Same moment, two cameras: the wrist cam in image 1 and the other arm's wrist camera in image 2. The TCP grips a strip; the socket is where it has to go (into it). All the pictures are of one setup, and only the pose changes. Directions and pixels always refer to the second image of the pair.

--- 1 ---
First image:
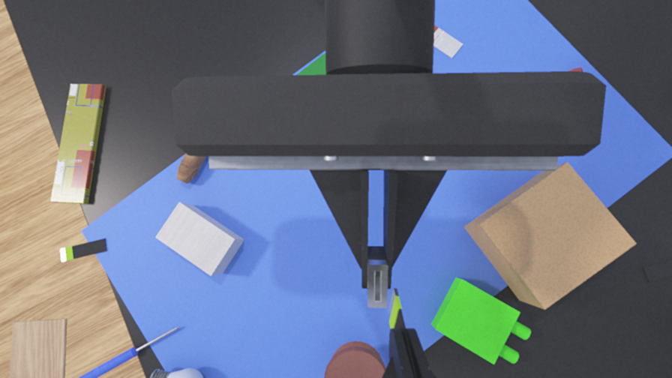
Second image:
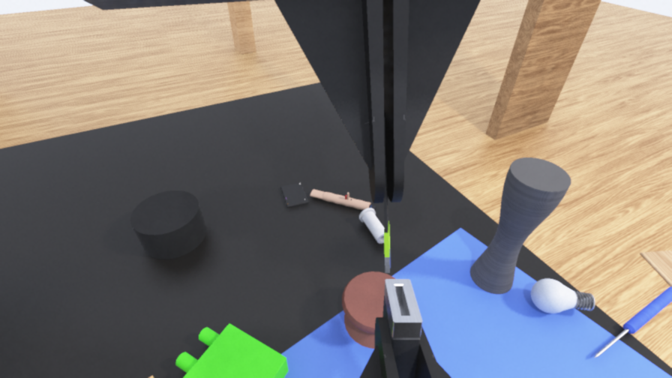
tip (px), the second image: (387, 264)

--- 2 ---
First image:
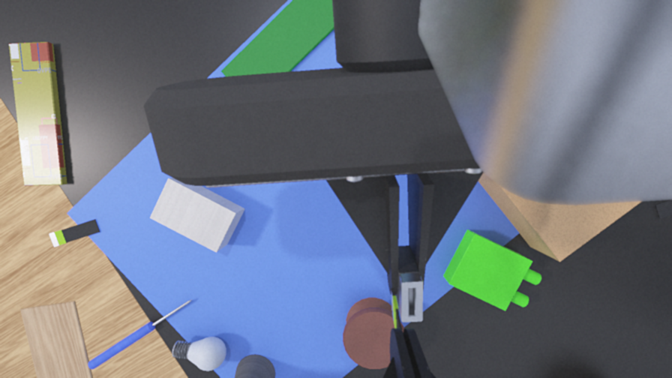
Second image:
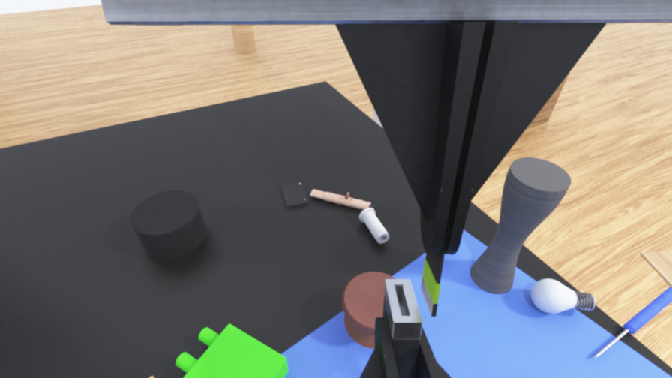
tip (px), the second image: (427, 301)
